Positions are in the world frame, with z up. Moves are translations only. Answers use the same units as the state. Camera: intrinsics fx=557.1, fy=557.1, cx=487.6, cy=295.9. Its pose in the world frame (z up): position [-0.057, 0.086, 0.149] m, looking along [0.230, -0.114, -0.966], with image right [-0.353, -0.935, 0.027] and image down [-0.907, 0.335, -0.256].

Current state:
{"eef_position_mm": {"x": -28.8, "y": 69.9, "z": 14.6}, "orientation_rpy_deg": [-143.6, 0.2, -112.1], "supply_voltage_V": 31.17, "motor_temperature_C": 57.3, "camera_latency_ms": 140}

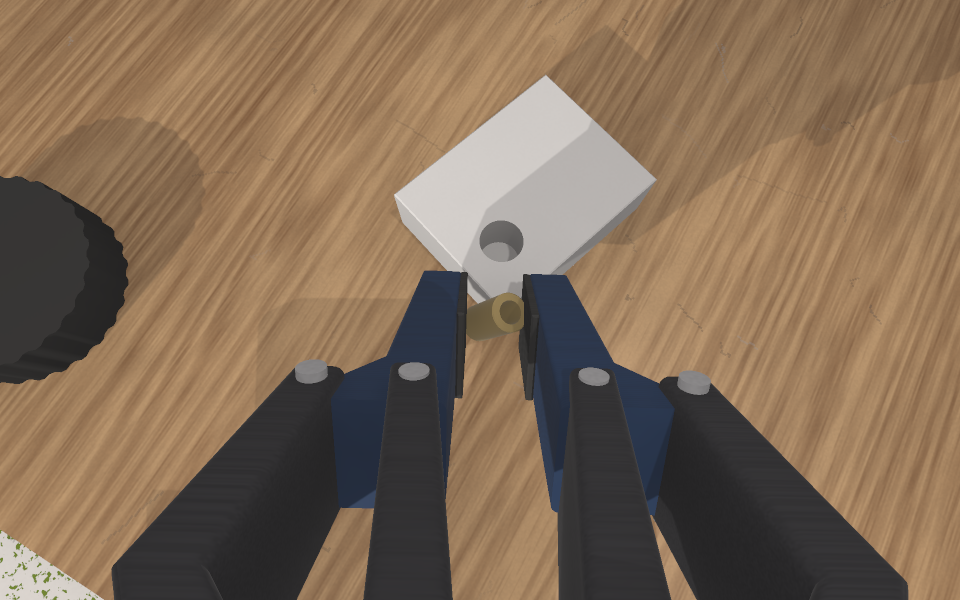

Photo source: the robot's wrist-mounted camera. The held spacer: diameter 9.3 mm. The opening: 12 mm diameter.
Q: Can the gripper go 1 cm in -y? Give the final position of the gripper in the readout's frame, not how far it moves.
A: {"x": -28.8, "y": 59.9, "z": 14.6}
